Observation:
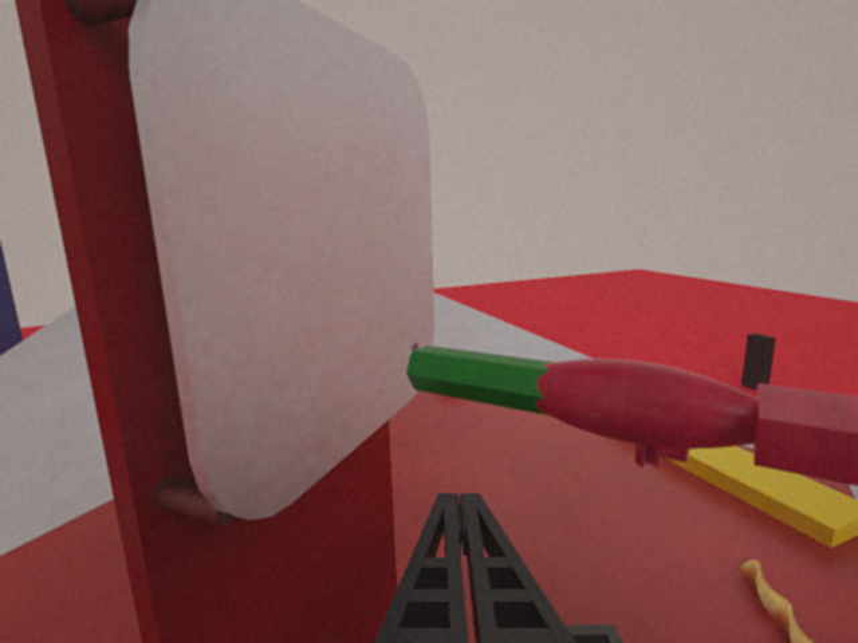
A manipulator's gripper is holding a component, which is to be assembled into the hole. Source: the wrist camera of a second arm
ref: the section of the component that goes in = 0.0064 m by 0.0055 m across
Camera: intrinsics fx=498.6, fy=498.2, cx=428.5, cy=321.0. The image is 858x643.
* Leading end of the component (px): [417, 367]
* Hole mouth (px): [414, 355]
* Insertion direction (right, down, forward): [-0.92, -0.07, 0.39]
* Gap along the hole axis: 26.6 mm
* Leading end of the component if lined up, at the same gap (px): [513, 365]
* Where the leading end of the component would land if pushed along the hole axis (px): [262, 349]
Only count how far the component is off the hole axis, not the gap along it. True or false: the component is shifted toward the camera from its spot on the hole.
True
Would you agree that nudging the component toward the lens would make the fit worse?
Yes
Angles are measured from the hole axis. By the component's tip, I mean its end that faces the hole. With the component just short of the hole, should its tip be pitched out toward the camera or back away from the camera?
Out toward the camera
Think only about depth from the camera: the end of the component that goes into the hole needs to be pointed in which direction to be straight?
Toward the camera
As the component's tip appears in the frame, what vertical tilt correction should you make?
Tip tilted down
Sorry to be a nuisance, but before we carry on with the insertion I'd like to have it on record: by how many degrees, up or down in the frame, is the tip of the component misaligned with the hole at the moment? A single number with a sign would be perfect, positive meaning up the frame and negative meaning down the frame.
+2°
